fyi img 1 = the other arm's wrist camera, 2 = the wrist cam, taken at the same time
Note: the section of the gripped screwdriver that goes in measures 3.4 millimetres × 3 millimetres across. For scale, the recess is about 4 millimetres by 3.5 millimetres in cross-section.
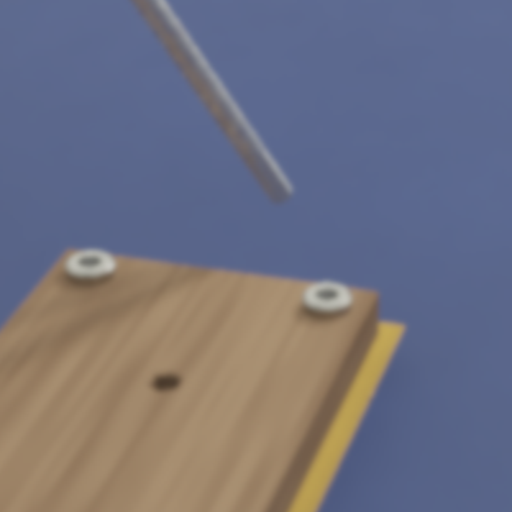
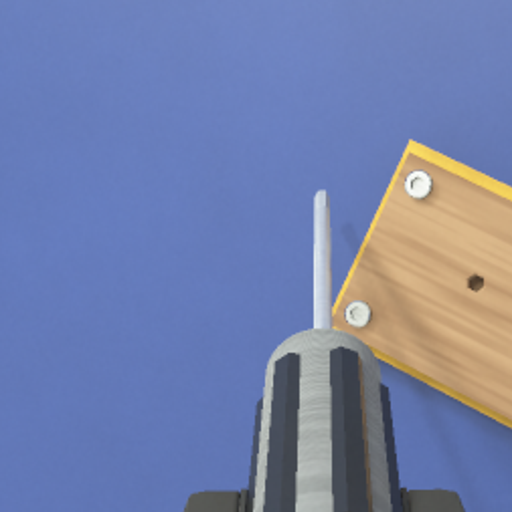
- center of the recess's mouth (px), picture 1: [165, 381]
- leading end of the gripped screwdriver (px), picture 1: [282, 195]
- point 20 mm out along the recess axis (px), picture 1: [158, 237]
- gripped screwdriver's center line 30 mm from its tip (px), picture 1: [186, 57]
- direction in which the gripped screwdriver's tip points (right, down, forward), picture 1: [0.32, 0.60, 0.73]
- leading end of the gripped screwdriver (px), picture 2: [322, 196]
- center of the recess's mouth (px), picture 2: [475, 283]
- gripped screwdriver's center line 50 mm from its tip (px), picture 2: [322, 291]
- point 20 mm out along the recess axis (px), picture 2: [459, 281]
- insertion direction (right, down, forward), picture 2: [0.29, -0.16, 0.94]
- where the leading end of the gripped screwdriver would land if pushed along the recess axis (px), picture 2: [329, 199]
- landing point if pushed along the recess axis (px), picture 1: [282, 229]

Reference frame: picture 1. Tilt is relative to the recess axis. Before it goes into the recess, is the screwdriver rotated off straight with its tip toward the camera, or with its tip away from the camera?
It's rotated with its tip away from the camera.

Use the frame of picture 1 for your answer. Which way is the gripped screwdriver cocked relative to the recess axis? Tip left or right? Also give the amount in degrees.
right, 24°

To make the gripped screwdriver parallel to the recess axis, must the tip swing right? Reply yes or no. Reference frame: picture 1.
no

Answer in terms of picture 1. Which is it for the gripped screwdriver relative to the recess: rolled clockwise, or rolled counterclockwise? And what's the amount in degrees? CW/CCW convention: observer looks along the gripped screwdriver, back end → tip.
Can't tell exactly from this view: probably between 1° clockwise and 31° counterclockwise. A closer look or another angle would help.

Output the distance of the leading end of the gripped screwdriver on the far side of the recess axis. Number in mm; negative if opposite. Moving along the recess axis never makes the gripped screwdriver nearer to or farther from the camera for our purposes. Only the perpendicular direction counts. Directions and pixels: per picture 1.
+36.9
